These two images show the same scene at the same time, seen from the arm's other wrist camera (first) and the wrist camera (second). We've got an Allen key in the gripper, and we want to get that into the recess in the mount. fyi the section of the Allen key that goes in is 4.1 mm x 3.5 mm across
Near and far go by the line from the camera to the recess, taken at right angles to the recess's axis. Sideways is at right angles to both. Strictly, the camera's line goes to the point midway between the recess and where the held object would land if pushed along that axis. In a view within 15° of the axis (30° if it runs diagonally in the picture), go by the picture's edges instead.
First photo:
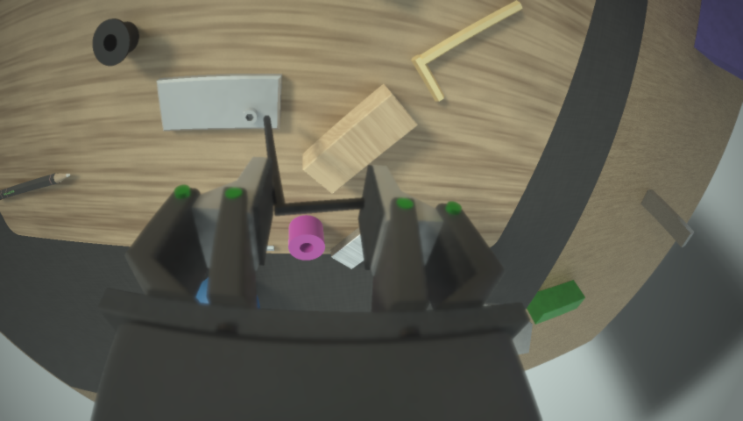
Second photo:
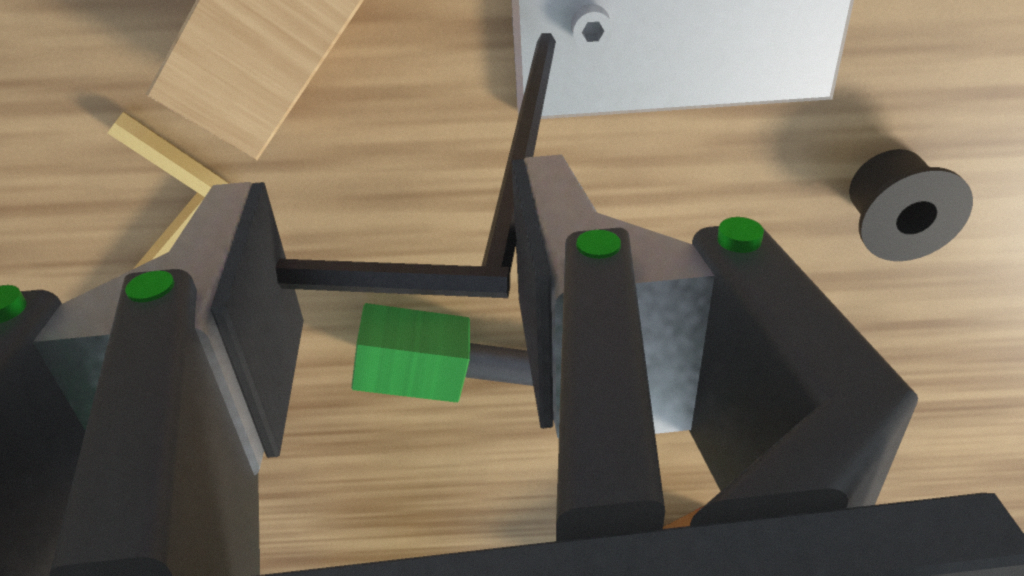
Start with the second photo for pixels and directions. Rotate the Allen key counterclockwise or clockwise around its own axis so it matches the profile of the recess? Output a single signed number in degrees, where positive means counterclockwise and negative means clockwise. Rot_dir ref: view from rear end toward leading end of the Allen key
1

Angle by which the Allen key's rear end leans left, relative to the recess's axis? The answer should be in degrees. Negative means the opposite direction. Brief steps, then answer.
Leading end at (546, 41)
50 mm back along its center line: (520, 158)
If it were straight, that would be at (569, 154)
The difference has a component of 47.6 px left
At about 6.23 px/mm, that's 47.6 / 6.23 = 7.6 mm
Its rear end leans asin(7.6 / 50) = 9° that way, so its leading end points right
Final answer: 9

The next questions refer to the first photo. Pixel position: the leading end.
(266, 118)

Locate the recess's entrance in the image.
(249, 117)

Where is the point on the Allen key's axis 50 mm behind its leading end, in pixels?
(272, 161)

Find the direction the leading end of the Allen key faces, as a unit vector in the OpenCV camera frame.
[-0.31, -0.60, 0.73]

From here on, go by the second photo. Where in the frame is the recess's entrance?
(593, 31)

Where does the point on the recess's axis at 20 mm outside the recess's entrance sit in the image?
(605, 68)

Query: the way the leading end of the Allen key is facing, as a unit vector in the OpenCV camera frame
[0.12, -0.63, 0.77]

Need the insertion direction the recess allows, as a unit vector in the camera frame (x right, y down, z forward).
[-0.04, -0.62, 0.78]

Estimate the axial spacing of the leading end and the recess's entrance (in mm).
2.1 mm

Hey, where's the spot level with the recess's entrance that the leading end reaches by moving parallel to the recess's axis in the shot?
(545, 37)

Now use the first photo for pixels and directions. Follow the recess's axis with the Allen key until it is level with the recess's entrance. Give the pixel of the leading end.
(267, 116)

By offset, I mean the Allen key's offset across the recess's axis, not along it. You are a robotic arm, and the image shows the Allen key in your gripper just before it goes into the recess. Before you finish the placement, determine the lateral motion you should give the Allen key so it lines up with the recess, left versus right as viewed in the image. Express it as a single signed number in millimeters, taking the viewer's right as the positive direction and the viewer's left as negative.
-9.3 mm

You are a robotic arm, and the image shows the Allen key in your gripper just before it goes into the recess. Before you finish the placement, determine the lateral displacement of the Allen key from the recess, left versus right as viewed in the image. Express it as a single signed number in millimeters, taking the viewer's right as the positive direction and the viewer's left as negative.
+9.3 mm
